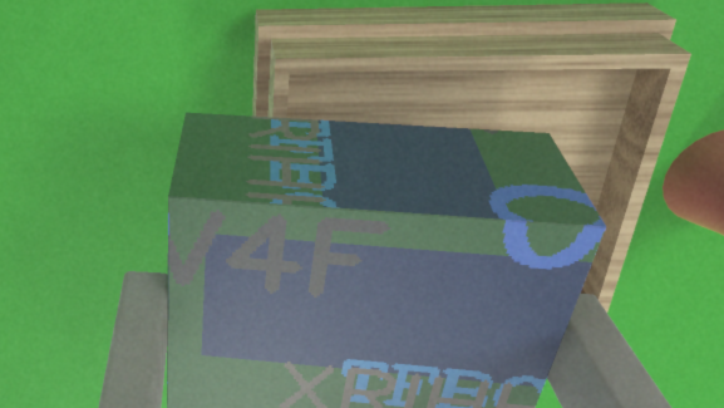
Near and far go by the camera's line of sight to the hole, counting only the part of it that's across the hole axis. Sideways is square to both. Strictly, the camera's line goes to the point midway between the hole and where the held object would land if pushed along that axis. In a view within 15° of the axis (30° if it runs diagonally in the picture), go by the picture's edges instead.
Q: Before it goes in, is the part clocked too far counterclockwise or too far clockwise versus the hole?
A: clockwise
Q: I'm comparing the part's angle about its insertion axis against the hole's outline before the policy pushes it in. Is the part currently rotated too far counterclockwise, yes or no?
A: No.
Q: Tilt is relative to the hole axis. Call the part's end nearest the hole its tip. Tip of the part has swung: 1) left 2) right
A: 2
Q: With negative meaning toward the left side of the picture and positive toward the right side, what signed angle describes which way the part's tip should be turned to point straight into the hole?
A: -5°
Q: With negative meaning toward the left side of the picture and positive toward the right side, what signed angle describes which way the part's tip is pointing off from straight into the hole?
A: +5°
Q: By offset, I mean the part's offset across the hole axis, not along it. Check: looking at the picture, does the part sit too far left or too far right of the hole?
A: Too far left
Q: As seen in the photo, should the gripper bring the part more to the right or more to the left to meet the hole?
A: It should bring it more to the right.
